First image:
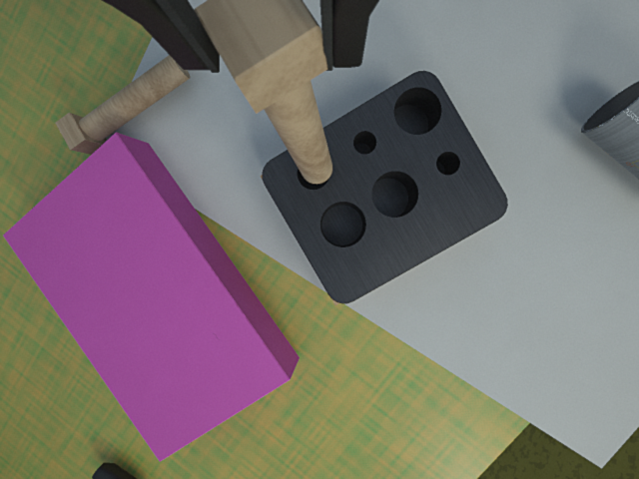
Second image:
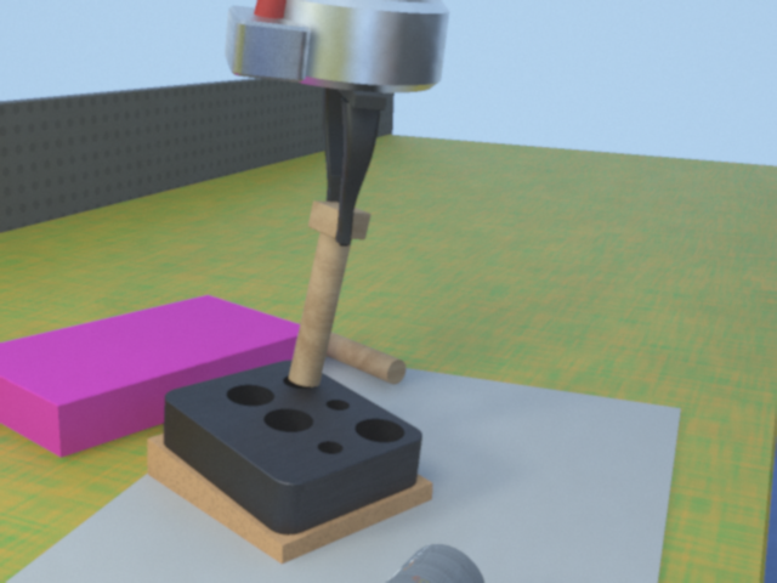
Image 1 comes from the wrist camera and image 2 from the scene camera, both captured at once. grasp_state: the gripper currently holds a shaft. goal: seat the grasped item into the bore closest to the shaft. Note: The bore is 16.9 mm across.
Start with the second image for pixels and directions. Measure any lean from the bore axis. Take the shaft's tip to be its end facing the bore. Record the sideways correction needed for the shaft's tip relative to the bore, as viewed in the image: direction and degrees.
Right, 7°

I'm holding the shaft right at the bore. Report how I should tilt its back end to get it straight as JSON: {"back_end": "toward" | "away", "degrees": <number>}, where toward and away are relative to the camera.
{"back_end": "toward", "degrees": 6}

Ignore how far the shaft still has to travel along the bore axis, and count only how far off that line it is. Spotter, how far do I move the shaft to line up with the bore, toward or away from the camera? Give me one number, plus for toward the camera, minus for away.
-1.5 mm

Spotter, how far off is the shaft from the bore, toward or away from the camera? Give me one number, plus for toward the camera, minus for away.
+1.5 mm

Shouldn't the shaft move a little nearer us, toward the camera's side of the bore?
No

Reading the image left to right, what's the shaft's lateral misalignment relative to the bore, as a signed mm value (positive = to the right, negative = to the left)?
+2.5 mm

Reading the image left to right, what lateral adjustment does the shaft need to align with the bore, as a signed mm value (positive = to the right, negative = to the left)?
-2.5 mm
